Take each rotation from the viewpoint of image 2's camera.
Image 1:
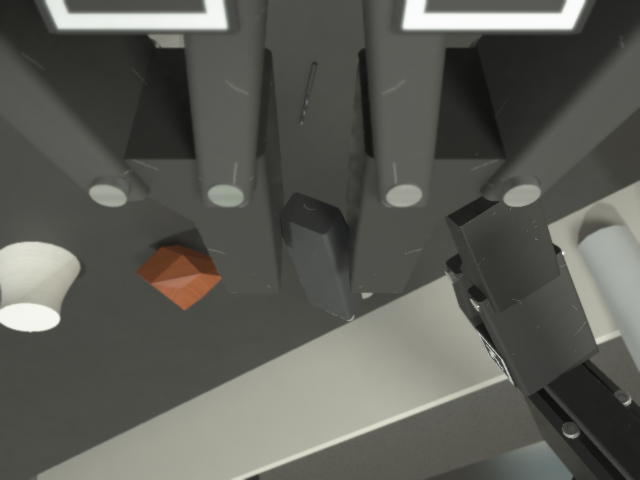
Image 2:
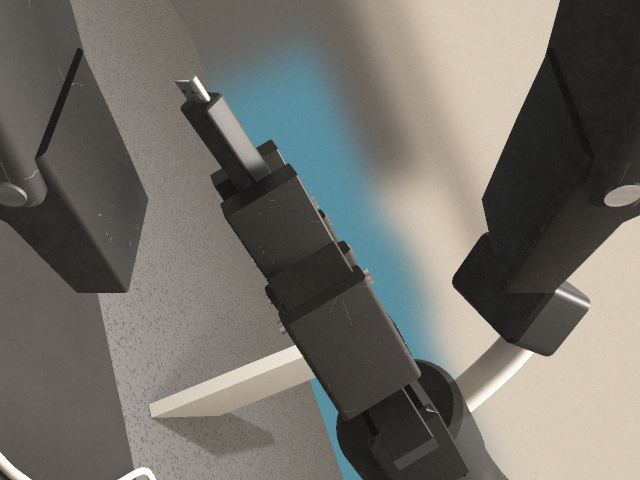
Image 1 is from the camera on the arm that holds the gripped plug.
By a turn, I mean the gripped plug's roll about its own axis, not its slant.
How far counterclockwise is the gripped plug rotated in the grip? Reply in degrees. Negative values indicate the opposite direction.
30
